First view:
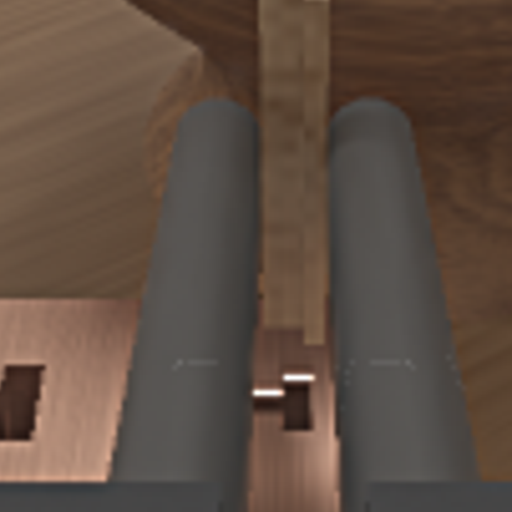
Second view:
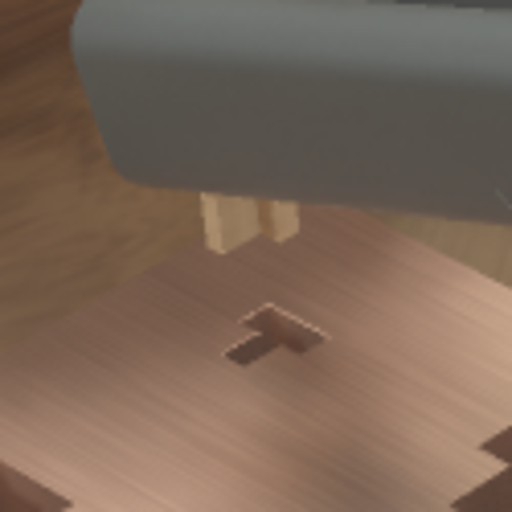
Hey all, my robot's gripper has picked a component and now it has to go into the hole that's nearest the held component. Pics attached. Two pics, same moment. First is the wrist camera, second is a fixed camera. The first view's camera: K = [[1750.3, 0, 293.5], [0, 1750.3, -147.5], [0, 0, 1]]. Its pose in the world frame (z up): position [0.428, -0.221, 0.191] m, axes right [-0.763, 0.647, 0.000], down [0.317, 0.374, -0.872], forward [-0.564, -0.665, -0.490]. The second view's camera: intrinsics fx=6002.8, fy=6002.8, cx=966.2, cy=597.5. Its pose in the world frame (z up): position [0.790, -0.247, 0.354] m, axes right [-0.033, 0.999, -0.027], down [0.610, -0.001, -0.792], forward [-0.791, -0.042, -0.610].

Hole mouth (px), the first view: [278, 402]
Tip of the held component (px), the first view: [294, 321]
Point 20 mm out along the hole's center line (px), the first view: [277, 276]
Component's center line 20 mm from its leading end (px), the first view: [294, 190]
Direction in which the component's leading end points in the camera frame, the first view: [0.00, 0.87, 0.49]
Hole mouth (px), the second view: [266, 340]
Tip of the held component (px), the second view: [244, 233]
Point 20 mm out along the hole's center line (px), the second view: [244, 162]
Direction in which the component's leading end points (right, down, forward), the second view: [0.03, 0.79, 0.61]
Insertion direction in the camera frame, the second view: [0.03, 0.79, 0.61]
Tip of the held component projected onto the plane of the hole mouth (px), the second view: [254, 316]
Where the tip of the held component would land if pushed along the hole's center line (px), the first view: [294, 378]
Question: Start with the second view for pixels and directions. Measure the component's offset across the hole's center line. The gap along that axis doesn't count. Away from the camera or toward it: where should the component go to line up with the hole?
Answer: Toward it
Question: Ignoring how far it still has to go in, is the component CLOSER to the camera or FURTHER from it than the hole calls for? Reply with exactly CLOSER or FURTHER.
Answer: FURTHER
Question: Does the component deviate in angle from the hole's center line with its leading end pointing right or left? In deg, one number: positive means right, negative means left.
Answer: 0
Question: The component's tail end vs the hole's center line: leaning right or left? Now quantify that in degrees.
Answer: 0°
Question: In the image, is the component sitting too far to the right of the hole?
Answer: No
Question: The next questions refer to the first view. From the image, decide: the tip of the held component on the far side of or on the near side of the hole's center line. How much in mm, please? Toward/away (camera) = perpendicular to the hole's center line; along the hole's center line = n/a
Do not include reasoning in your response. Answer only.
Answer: 4 mm to the far side
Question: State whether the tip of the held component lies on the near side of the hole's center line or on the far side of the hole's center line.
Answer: Far side
